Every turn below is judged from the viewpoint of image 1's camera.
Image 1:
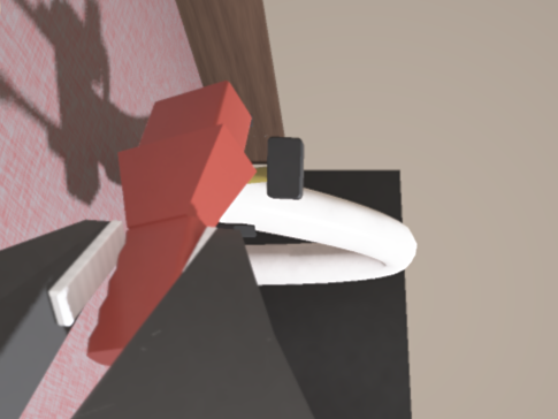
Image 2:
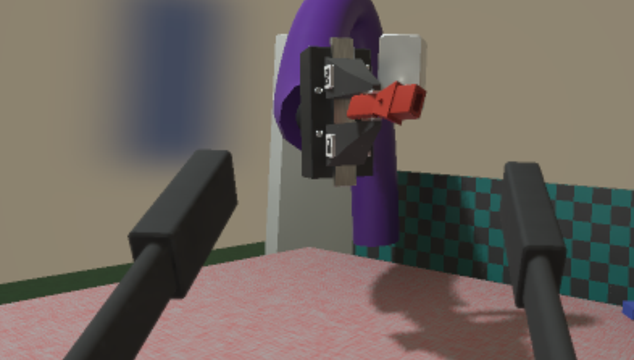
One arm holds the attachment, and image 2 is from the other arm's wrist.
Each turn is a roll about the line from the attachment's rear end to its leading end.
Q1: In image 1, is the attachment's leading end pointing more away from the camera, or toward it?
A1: away
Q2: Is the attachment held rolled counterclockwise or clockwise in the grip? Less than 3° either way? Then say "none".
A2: counterclockwise
